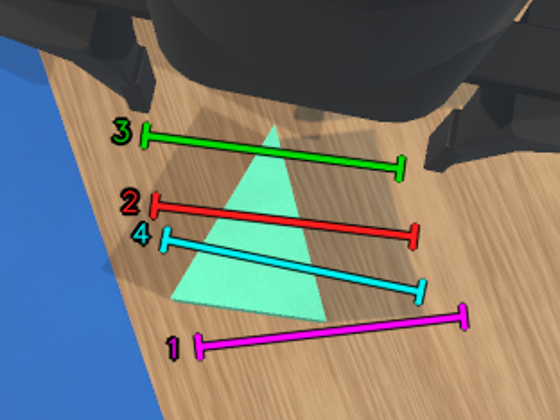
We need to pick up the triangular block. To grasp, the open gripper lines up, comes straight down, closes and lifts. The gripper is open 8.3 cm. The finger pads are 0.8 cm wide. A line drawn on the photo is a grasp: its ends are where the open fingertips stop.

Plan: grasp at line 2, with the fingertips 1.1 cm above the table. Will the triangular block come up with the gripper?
Yes.
